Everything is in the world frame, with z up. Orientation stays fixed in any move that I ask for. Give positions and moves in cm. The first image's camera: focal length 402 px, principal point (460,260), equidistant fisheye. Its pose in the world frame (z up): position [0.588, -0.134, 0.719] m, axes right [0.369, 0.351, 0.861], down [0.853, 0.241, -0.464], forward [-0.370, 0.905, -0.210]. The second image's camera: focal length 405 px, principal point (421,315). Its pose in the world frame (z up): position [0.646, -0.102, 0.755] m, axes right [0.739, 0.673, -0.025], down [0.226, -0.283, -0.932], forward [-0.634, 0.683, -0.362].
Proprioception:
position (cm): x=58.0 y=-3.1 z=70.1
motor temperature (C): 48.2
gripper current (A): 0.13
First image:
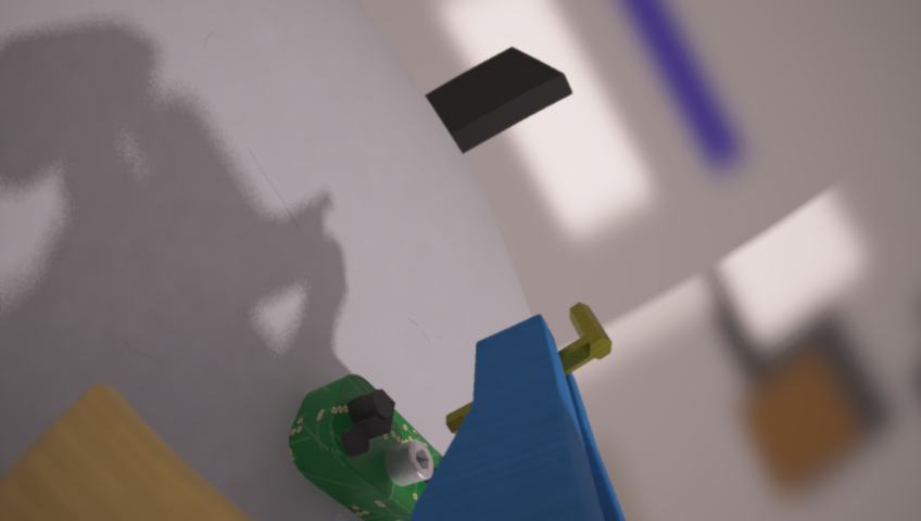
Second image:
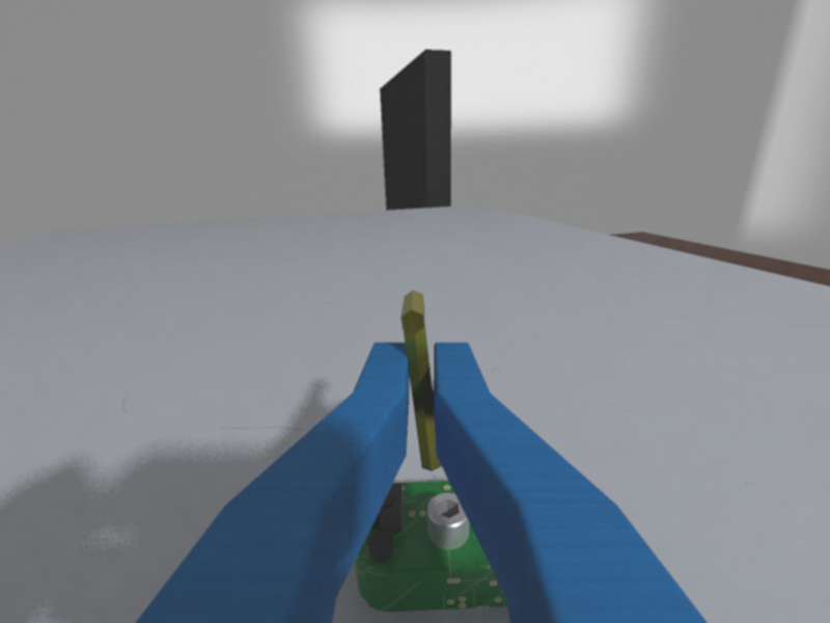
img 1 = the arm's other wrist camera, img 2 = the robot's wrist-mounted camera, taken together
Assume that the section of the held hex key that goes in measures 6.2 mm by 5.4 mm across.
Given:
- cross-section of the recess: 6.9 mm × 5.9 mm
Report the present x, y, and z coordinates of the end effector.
x=58.0 y=-3.1 z=70.1
